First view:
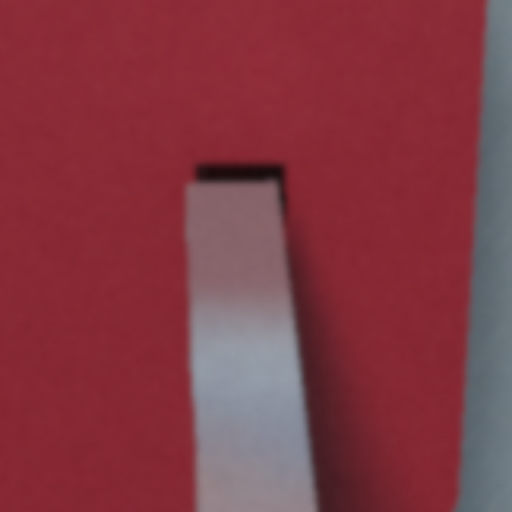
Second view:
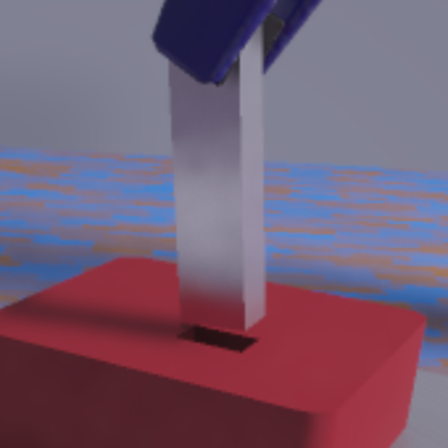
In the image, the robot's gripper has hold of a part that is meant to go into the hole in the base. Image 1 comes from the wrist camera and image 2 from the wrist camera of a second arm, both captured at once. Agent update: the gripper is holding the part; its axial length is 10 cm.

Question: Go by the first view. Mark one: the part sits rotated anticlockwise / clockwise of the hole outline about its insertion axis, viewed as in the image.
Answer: clockwise
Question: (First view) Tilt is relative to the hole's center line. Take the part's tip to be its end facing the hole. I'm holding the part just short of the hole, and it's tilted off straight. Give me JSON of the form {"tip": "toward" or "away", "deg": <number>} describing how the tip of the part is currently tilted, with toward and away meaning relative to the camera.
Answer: {"tip": "toward", "deg": 5}
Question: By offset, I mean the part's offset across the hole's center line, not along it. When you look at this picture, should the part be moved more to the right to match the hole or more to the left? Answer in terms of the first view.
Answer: right
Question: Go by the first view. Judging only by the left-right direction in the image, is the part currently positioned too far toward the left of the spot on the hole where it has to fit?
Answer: Yes
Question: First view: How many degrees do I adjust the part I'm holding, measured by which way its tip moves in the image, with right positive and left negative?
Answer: 5°
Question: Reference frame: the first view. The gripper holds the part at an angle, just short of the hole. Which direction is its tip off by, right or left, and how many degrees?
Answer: Left, 5 degrees
